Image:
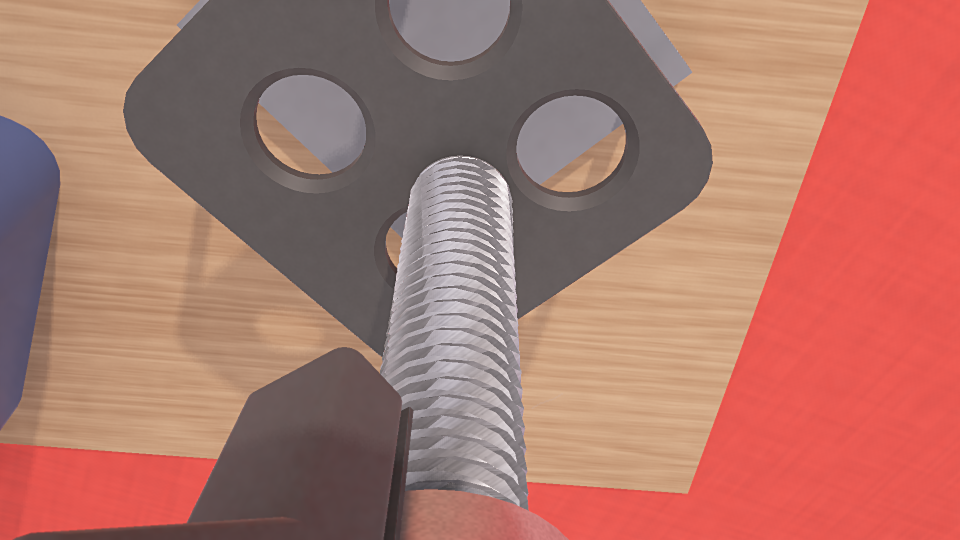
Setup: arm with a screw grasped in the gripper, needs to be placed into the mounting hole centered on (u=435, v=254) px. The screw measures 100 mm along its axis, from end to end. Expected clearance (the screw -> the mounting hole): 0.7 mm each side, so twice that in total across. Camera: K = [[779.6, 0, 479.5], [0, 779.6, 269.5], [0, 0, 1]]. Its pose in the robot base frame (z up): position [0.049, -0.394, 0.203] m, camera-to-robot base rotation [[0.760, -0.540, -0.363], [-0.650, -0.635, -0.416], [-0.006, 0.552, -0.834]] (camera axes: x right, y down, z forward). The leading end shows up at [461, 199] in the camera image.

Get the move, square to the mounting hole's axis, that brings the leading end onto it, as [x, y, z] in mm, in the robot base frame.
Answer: [-13.9, -7.6, 0.0]

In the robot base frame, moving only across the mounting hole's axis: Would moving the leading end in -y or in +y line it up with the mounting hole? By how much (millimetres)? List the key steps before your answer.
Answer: Move right ≈ -4.3 mm, along [0.70, -0.72, 0.00]
Move away from the camera ≈ 15.3 mm, along [-0.72, -0.70, 0.00]
y: -4.3 × -0.72 + 15.3 × -0.7 = -7.6 mm
Answer: 7.6 mm -y

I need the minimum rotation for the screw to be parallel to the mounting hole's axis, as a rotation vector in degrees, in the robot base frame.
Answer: [0, 0, 0]

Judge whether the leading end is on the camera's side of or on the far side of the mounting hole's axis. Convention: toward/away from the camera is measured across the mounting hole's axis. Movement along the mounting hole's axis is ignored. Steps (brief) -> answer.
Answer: Leading end at [461, 199], mounting hole at [435, 254]
Gap along the axis ≈ 3.3 mm
Pushed straight in, it lands at [461, 191]
Its miss has a component of 65.2 px towards the camera
Scale that way ≈ 4.27 px/mm
Offset = 65.2 / 4.27 = 15.3 mm
Answer: Camera's side

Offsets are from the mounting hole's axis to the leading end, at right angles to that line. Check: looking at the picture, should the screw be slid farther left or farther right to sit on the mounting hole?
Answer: Farther left

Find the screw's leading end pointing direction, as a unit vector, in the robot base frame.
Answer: [0.00, 0.00, -1.00]
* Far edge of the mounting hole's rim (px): [432, 296]
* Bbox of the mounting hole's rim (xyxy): [384, 209, 486, 296]
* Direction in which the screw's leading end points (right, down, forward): [0.01, -0.55, 0.83]
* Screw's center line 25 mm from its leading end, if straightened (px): [457, 270]
